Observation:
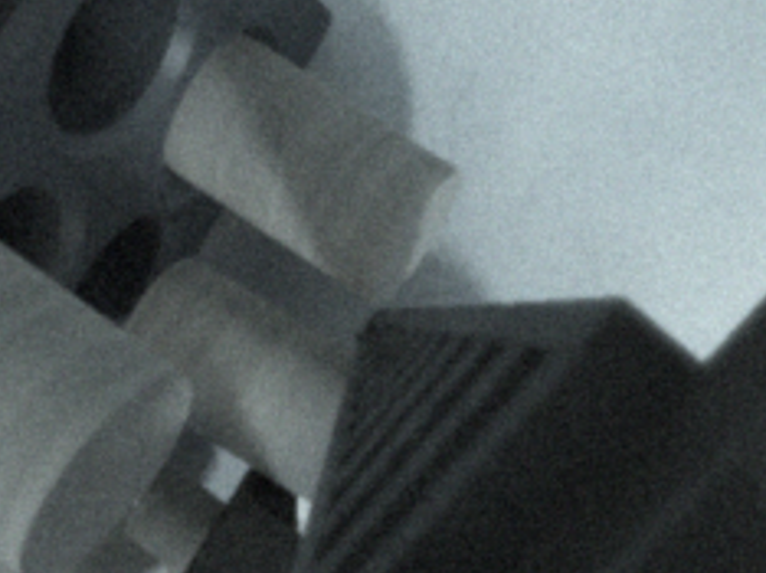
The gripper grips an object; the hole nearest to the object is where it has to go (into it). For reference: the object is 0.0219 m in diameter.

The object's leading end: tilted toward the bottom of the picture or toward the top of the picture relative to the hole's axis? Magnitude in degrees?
Down, 4 degrees
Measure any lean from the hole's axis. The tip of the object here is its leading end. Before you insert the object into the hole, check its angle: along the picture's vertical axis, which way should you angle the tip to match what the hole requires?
Up
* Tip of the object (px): (160, 323)
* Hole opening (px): (123, 286)
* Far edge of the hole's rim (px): (146, 303)
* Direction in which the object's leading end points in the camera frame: [-0.84, -0.51, 0.19]
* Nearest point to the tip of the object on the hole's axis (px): (165, 316)
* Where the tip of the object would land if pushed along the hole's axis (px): (117, 292)
